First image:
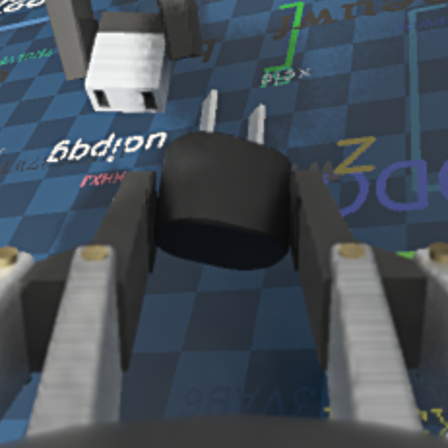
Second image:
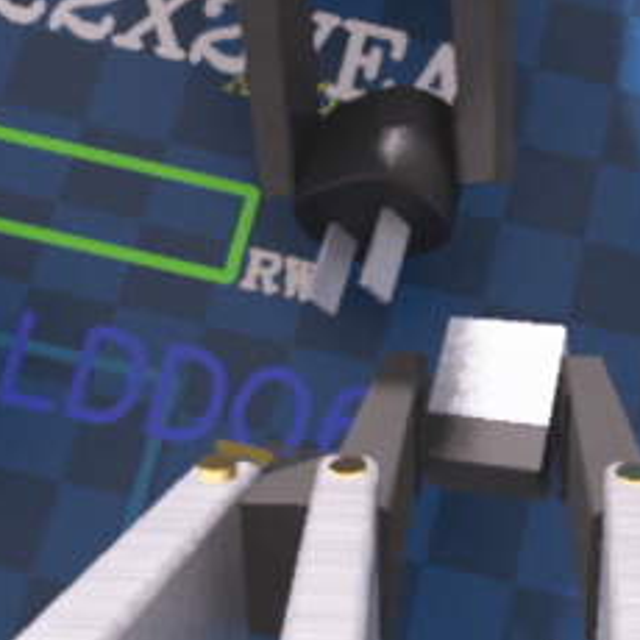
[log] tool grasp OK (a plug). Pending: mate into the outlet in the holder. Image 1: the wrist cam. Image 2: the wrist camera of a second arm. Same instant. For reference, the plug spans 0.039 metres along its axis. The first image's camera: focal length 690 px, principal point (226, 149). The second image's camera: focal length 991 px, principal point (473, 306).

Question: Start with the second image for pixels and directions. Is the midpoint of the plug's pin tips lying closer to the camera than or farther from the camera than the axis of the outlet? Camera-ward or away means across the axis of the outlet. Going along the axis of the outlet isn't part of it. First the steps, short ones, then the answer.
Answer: The second image: tip at (346, 300), outlet at (510, 340)
The first image: tip at (234, 103), outlet at (125, 99)
Let g be the gap along the axis, d the offset away from the second image's camera, and s the offset to the right in the second image
s ≈ -28.6 mm
In the second image it looks 0.9 mm out along the axis: 0.87 g - 0.5 d - 0.05 s = 0.9
In the first image it looks -4.7 mm out along the axis: 0.84 g + 0.44 d + 0.32 s = -4.7
Solving: g = 2.5 mm, d = 5.4 mm
Answer: farther
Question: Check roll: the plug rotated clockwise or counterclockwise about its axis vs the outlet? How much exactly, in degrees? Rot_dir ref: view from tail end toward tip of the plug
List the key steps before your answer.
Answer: Across its tip, its midline runs from (334, 290) to (358, 310)
Matched to the outlet, that would run from (341, 290) to (351, 310)
So it's rolled about 26° clockwise
Answer: clockwise, 26°
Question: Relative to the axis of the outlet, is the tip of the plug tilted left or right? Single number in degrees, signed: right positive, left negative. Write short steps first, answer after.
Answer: Tip at (346, 300)
30 mm back along its center line: (388, 168)
If it were straight, that would be at (388, 168)
The difference has a component of 0.7 px left
At about 5.35 px/mm, that's 0.7 / 5.35 = 0.1 mm
Its tail end leans asin(0.1 / 30) = 0° that way
Answer: 0
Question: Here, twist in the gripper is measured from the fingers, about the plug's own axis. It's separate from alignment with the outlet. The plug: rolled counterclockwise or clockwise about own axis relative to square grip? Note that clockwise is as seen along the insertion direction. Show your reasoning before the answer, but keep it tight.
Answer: Across its tip, its midline runs from (334, 290) to (358, 310)
Square in the fingers, that would run from (340, 290) to (352, 310)
So it's rolled about 22° clockwise
Answer: clockwise
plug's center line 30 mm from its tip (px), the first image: (223, 212)
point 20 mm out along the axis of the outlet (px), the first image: (112, 166)
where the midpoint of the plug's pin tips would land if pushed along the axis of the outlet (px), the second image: (342, 312)
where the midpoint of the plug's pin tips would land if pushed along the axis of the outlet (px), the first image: (234, 94)
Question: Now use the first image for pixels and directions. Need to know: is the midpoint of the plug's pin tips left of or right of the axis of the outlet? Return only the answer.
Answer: right
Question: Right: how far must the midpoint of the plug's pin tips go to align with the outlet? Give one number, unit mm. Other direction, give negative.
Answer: -27.4
